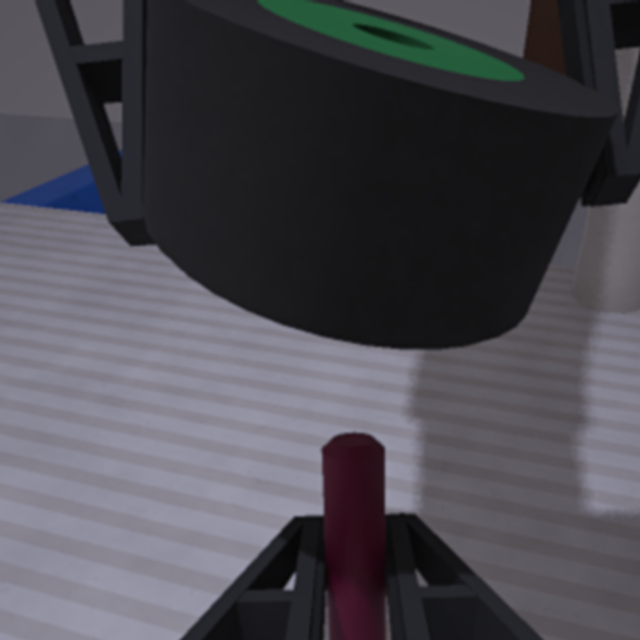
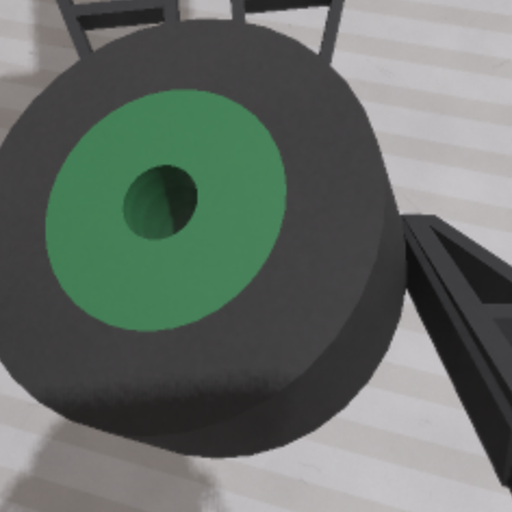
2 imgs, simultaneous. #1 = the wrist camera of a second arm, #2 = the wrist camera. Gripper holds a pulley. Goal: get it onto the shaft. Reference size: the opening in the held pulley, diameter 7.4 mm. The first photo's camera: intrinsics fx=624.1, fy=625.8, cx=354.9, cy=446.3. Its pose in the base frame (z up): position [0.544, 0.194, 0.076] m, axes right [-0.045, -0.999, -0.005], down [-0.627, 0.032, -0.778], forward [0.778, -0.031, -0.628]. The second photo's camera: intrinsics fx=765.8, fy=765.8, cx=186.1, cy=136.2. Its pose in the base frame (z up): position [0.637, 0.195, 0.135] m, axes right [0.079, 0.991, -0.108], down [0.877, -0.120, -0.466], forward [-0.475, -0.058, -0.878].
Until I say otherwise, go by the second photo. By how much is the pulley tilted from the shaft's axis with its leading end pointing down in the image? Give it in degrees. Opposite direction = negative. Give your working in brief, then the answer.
Leading end at (223, 265)
10 mm back along its center line: (193, 236)
If it were straight, that would be at (220, 267)
The difference has a component of 31.2 px up in the image
At about 9.95 px/mm, that's 31.2 / 9.95 = 3.1 mm
Its back end leans asin(3.1 / 10) = 18° that way, so its leading end points down in the image
Final answer: +18
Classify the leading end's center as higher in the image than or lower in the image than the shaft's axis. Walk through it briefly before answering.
Leading end at (223, 265), shaft at (221, 235)
Gap along the axis ≈ 20.1 mm
Pushed straight on, it lands at (227, 263)
Its miss has a component of 28.3 px down in the image
Scale that way ≈ 7.23 px/mm
Offset = 28.3 / 7.23 = 3.9 mm
Final answer: Lower
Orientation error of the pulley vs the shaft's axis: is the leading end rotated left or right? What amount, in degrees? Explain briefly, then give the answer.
Leading end at (223, 265)
10 mm back along its center line: (193, 236)
If it were straight, that would be at (220, 267)
The difference has a component of 26.7 px left
At about 9.83 px/mm, that's 26.7 / 9.83 = 2.7 mm
Its back end leans asin(2.7 / 10) = 16° that way, so its leading end points right
Final answer: 16° right
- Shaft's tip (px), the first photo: (353, 439)
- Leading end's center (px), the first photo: (344, 248)
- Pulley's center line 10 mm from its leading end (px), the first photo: (367, 150)
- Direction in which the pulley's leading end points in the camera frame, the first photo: [-0.23, 0.75, 0.62]
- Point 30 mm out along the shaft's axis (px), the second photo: (212, 228)
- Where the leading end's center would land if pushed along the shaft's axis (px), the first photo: (349, 428)
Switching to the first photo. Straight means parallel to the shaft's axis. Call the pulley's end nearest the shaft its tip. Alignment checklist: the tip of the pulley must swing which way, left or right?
right
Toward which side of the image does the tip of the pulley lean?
Left
